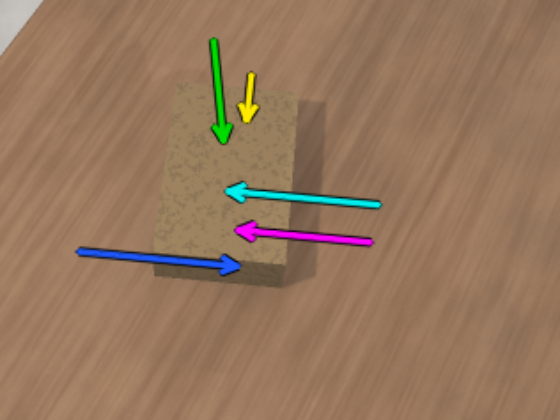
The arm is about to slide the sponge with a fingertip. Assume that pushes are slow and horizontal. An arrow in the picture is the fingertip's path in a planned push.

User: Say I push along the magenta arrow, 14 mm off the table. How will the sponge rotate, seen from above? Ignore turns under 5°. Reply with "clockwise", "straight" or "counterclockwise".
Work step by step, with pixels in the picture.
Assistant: The push goes from [369, 242] to [238, 230].
In the picture, it goes mostly left.
The center of mass is at [228, 182].
The push's line passes below the center of mass.
Pushing left, below the center of mass, turns it clockwise.
Answer: clockwise
